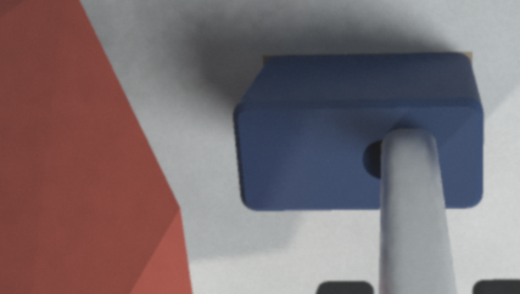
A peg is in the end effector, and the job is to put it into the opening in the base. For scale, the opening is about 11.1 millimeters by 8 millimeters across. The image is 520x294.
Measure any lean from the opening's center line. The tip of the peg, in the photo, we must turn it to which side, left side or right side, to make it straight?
right
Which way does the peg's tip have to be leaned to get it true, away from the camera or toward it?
Away
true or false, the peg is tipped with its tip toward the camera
true
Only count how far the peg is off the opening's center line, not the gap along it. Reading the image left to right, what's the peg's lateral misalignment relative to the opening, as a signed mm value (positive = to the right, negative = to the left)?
+2.9 mm
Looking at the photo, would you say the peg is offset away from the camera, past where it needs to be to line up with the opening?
No
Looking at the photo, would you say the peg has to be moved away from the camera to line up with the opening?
Yes
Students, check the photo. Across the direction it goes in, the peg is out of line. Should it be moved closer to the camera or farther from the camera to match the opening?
Farther
